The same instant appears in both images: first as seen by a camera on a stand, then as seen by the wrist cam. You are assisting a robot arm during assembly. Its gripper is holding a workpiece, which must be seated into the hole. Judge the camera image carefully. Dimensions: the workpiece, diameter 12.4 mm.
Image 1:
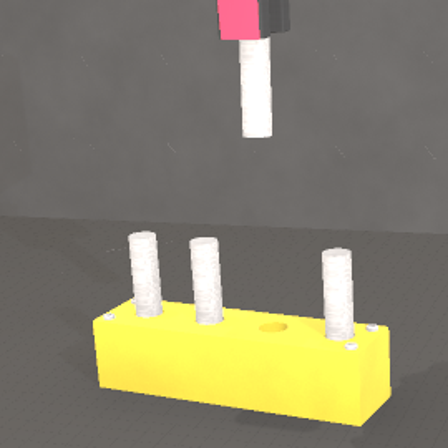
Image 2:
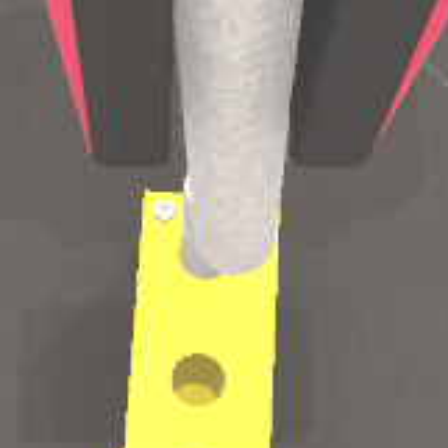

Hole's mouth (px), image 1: [273, 327]
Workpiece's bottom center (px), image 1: [257, 135]
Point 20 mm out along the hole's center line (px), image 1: [270, 284]
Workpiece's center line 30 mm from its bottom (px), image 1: [255, 63]
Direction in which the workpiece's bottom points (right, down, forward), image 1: [0.02, 0.97, 0.24]
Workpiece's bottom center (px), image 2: [234, 237]
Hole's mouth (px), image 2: [198, 379]
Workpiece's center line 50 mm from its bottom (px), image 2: [237, 42]
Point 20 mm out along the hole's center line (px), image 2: [201, 356]
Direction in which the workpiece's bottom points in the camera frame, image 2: [0.07, 0.25, 0.97]
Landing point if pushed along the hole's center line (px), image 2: [207, 383]
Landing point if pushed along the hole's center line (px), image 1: [269, 328]
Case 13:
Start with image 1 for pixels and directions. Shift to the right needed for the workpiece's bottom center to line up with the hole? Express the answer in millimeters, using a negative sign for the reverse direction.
2
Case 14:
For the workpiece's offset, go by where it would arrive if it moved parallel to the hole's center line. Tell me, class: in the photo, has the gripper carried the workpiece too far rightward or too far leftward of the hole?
It has carried it too far leftward.
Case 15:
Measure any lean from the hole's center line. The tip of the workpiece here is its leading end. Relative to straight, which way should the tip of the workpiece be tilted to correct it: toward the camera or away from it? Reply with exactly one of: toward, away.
away
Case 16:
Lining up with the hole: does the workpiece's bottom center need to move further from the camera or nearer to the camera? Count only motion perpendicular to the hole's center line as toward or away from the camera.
Further
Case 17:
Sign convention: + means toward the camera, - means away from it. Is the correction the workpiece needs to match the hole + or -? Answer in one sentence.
The correction is -.
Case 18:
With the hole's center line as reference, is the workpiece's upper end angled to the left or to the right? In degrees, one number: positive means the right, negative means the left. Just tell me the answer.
2
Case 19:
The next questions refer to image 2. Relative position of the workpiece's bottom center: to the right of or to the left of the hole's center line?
Right
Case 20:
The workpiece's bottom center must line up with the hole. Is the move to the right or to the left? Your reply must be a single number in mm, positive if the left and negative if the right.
2
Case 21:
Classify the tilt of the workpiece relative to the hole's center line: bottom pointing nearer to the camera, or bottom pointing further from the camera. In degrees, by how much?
Further, 1°
